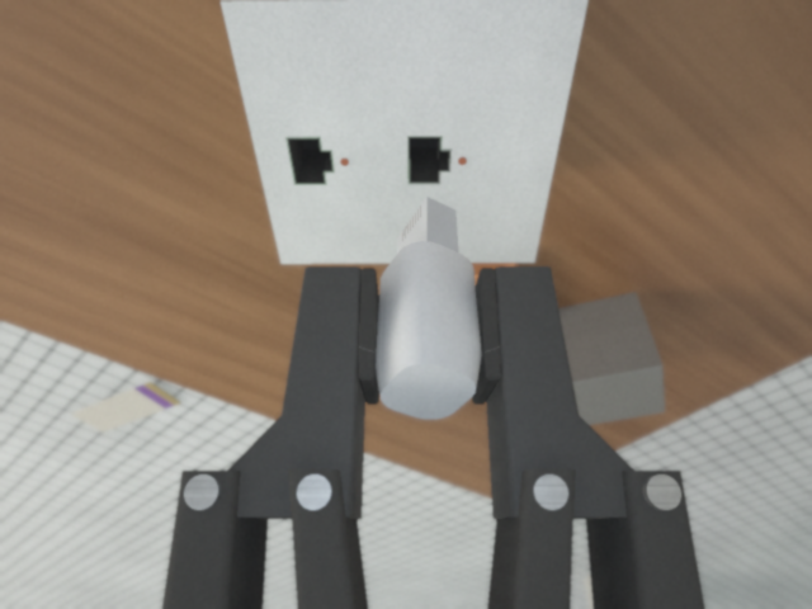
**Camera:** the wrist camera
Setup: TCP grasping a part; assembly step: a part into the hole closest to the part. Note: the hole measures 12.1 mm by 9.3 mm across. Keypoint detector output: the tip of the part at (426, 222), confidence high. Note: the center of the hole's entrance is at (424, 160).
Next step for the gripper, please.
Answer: Turn the part 30° counterclockwise, as seen from its tail end. Then slide it straight in.
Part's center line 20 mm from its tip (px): (426, 295)
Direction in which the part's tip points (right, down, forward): [0.02, -0.73, 0.68]
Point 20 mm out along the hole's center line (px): (426, 216)

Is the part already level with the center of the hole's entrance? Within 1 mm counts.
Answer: No
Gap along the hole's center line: 22.1 mm
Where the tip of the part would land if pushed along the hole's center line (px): (424, 160)
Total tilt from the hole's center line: 1°
